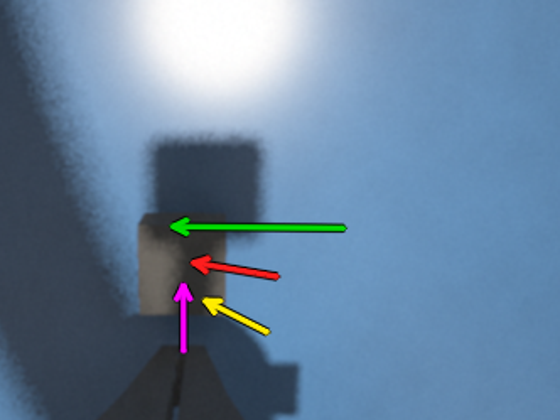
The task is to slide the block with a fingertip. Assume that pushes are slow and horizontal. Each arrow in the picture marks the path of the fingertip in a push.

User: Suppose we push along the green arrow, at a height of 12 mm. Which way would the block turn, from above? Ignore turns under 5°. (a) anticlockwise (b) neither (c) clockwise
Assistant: a
